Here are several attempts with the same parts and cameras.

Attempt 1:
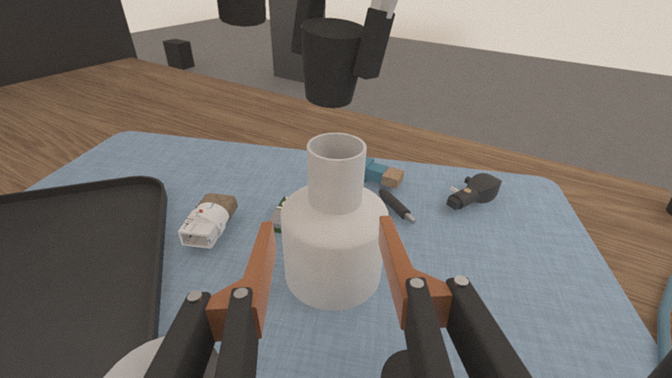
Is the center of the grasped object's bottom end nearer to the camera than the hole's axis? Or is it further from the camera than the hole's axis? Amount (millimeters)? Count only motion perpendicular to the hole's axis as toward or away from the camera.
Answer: 8.5 mm further
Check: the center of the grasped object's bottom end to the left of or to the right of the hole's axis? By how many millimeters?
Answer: 4.9 mm left
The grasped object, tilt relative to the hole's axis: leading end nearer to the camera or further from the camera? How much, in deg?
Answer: 6 deg further

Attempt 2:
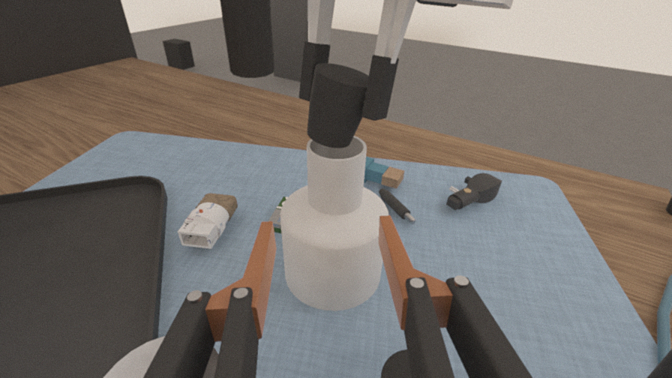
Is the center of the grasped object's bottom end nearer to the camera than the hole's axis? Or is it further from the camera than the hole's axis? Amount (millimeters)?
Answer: 2.9 mm further
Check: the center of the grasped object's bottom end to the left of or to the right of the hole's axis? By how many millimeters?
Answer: 4.4 mm left
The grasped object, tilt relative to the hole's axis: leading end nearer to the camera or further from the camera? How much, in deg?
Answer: 0 deg
